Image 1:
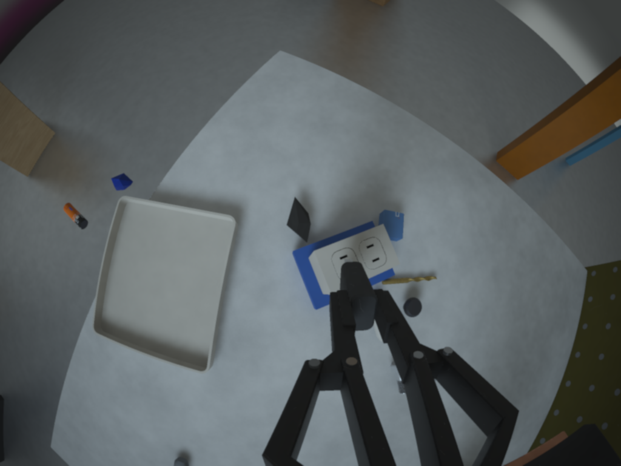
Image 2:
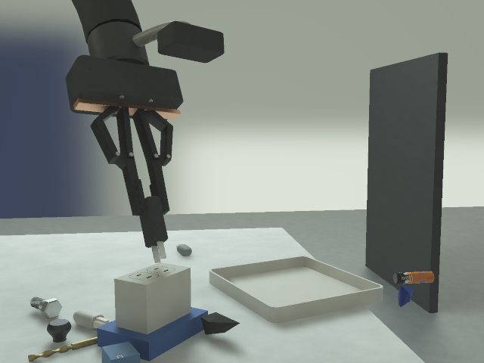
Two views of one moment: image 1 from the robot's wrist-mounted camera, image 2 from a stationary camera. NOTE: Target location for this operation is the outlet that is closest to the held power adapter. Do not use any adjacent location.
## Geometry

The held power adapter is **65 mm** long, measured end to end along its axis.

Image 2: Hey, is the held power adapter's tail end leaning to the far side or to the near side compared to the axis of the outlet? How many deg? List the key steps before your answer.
If it were straight, the held power adapter would be seen about 75° from end-on
It's seen about 105° from end-on
Its tail end leans 105 - 75 = 30° to the far side, so its leading end points to the near side
Answer: 30° to the far side
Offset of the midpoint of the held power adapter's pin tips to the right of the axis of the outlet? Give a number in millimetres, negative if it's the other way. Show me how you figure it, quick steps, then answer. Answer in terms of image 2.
Leading end at (160, 260), outlet at (161, 269)
Gap along the axis ≈ 8.2 mm
Pushed straight in, it lands at (160, 268)
Its miss has a component of 0.4 px left
Scale that way ≈ 1.02 px/mm
Offset = 0.4 / 1.02 = 0.4 mm
Answer: -0.4
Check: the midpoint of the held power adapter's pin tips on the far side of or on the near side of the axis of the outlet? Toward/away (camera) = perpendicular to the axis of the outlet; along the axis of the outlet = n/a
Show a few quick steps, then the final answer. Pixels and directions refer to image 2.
Image 2: leading end at (160, 260), outlet at (161, 269)
Image 1: leading end at (347, 267), outlet at (346, 264)
Let g be the gap along the axis, d the offset away from image 2's camera, and s the offset to the right in image 2
s ≈ -0.4 mm
In image 2 it looks 8.8 mm out along the axis: 0.96 g + 0.27 d = 8.8
In image 1 it looks -0.2 mm out along the axis: 0.26 g - 0.75 d - 0.6 s = -0.2
Solving: g = 8.2 mm, d = 3.4 mm
Answer: far side
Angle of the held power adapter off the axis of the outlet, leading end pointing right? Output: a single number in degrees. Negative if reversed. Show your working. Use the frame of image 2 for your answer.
Leading end at (160, 260)
50 mm back along its center line: (150, 214)
If it were straight, that would be at (159, 210)
The difference has a component of 9.0 px left
At about 1.01 px/mm, that's 9.0 / 1.01 = 8.9 mm
Its tail end leans asin(8.9 / 50) = 10° that way, so its leading end points right
Answer: 10
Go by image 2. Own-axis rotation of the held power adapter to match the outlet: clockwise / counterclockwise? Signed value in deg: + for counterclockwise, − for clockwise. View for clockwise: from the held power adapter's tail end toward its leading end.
20
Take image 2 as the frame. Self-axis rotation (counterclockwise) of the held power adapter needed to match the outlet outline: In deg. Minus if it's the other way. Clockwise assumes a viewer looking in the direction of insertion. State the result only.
20
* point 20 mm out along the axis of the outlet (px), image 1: (352, 261)
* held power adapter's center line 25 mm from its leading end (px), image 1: (352, 282)
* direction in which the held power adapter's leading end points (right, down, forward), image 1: [-0.01, -0.31, 0.95]
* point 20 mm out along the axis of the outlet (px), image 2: (160, 249)
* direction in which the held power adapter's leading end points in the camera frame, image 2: [0.25, 0.90, -0.35]
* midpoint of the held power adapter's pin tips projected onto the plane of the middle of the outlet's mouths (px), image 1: (345, 268)
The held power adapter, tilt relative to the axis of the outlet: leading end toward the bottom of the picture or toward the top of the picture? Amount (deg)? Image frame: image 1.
31° up
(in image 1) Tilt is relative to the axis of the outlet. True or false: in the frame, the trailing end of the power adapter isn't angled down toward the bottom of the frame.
False
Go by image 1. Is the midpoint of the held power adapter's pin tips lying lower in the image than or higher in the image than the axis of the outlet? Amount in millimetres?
3.2 mm lower
